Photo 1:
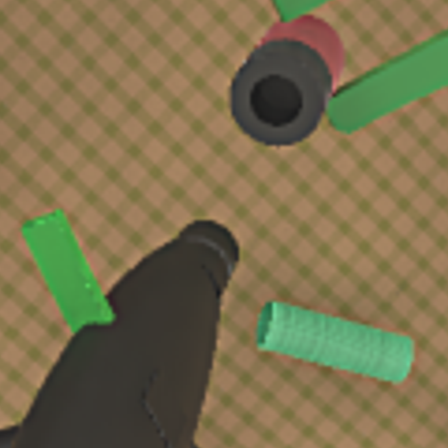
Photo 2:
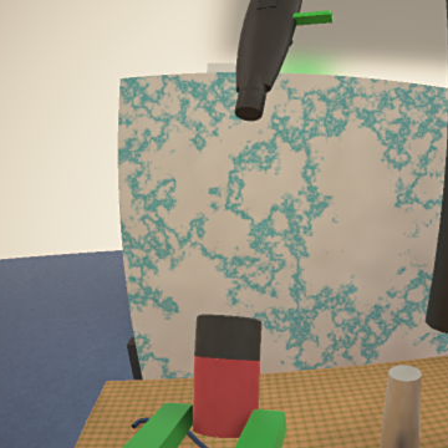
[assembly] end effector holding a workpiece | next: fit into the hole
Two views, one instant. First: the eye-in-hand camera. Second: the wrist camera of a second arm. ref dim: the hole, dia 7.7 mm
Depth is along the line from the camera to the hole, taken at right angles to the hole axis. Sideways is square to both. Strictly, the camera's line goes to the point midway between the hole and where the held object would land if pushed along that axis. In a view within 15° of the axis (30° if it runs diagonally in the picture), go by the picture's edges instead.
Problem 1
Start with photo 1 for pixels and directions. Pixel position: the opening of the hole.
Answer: (276, 100)
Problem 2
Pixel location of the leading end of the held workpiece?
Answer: (208, 248)
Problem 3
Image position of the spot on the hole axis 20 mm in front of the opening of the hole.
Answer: (248, 147)
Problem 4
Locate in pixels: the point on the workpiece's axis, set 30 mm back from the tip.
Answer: (135, 389)
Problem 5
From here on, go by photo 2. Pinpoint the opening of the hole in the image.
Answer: (229, 317)
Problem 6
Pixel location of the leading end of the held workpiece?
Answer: (248, 114)
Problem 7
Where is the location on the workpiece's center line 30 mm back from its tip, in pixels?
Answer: (268, 26)
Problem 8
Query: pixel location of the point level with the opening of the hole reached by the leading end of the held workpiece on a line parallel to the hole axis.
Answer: (221, 317)
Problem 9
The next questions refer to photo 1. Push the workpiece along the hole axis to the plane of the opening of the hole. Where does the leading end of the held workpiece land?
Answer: (282, 111)
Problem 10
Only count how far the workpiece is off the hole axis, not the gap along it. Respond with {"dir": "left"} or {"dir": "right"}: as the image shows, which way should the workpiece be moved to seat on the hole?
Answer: {"dir": "left"}
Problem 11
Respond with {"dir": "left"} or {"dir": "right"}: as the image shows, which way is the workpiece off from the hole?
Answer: {"dir": "right"}
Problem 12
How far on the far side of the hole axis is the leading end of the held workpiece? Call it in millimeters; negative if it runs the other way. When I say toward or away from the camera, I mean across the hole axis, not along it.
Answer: 0.8
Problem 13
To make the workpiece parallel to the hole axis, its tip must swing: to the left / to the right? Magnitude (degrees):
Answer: 0.0 degrees
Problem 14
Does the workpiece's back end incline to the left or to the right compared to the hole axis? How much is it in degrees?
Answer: 0.0 degrees
